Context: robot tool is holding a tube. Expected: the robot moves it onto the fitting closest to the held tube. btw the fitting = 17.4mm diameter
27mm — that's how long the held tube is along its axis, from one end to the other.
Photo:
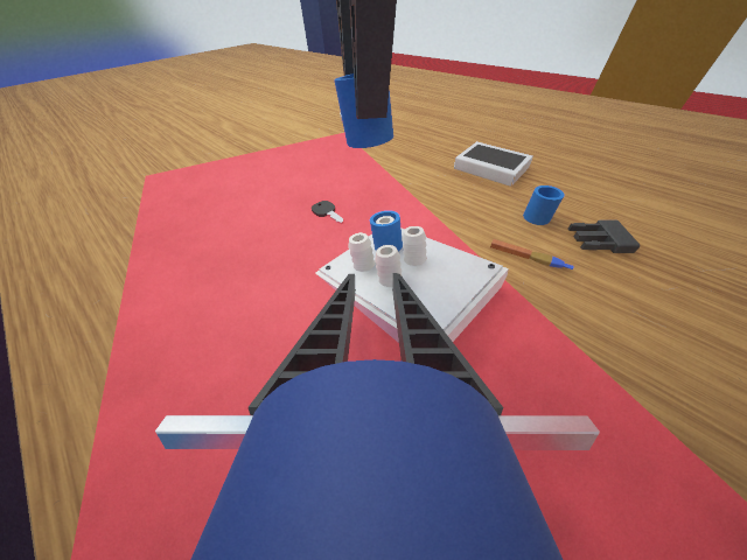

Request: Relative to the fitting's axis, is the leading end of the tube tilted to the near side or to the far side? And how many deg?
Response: 0 deg
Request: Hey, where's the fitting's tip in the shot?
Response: (386, 251)
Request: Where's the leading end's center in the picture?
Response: (370, 140)
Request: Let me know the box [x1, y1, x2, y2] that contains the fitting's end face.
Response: [376, 245, 396, 257]
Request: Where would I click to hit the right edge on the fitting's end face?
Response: (396, 249)
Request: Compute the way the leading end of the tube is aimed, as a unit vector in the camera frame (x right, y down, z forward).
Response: [0.16, 0.74, 0.65]
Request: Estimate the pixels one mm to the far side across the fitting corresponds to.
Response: 0.9
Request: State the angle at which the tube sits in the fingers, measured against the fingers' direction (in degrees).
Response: 8
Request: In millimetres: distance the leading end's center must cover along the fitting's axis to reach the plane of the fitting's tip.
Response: 67.9 mm
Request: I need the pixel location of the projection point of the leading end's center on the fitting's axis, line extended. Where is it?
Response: (370, 140)
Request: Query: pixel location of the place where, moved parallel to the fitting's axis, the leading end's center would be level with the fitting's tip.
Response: (386, 251)
